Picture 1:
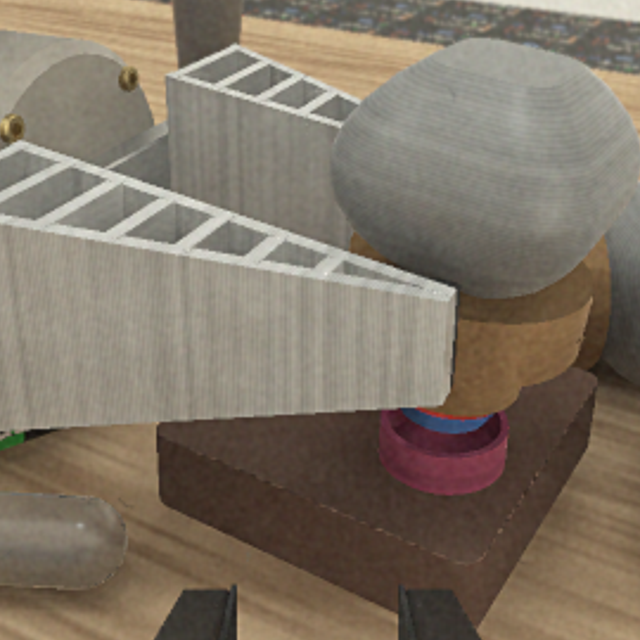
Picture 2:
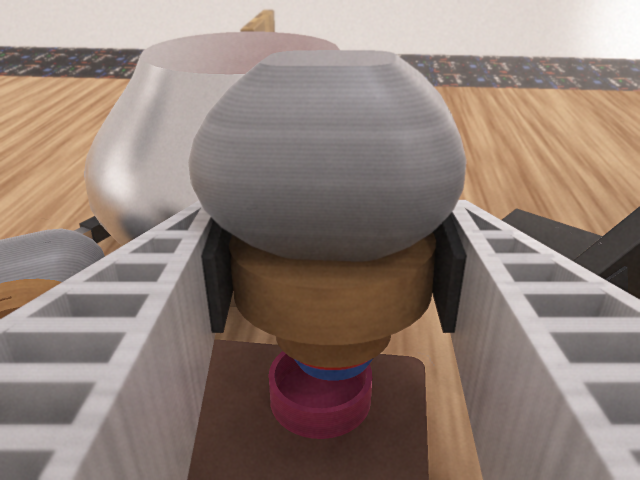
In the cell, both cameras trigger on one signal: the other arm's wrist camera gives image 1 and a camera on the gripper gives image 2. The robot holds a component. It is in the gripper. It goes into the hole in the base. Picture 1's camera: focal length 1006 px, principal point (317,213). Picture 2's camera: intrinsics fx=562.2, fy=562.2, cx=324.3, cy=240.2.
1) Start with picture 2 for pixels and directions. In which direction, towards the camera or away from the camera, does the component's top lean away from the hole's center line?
Away
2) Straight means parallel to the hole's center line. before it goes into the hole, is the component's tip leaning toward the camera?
yes
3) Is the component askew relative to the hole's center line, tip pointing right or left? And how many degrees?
Right, 1°
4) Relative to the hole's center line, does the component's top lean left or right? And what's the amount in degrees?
Left, 1°
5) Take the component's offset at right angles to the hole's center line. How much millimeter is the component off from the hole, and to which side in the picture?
2.8 mm to the right
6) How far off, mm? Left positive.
-2.8 mm
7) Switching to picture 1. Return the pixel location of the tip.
(442,405)
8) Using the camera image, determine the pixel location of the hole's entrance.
(444,418)
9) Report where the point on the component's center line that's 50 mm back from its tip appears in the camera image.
(496,130)
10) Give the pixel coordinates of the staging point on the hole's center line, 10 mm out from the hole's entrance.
(448,369)
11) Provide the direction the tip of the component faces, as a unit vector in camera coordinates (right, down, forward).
[-0.11, 0.90, 0.42]
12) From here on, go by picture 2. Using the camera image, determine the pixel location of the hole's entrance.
(320,373)
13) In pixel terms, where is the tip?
(333,356)
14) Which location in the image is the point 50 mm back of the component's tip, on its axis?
(330,121)
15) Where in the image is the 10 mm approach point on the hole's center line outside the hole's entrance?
(320,337)
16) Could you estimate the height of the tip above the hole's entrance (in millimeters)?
4.5 mm
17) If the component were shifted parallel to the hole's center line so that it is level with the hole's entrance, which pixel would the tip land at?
(333,372)
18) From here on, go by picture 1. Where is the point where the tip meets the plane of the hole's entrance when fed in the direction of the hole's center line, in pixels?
(440,427)
